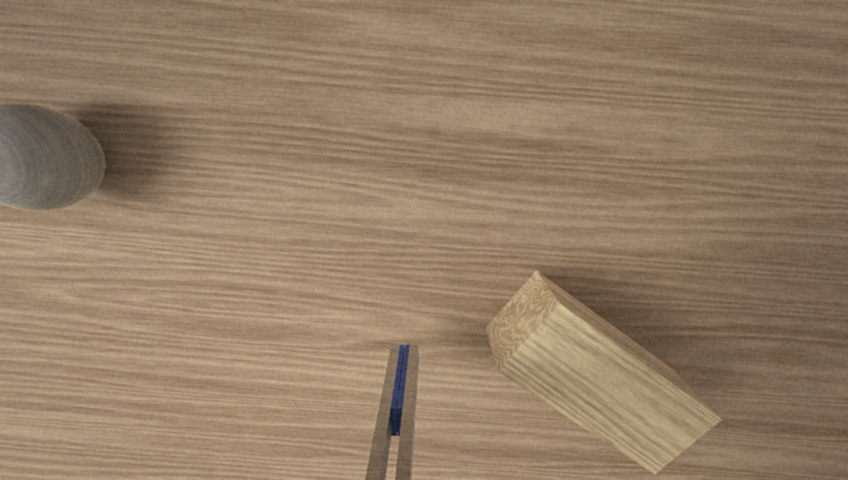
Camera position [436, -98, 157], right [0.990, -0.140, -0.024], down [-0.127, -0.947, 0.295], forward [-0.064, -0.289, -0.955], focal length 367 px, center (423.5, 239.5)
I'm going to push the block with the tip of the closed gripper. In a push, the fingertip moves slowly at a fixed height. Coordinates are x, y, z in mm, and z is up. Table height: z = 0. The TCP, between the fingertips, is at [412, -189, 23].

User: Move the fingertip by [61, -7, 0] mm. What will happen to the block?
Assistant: It slides, and turns clockwise by about 10° (seen from above).
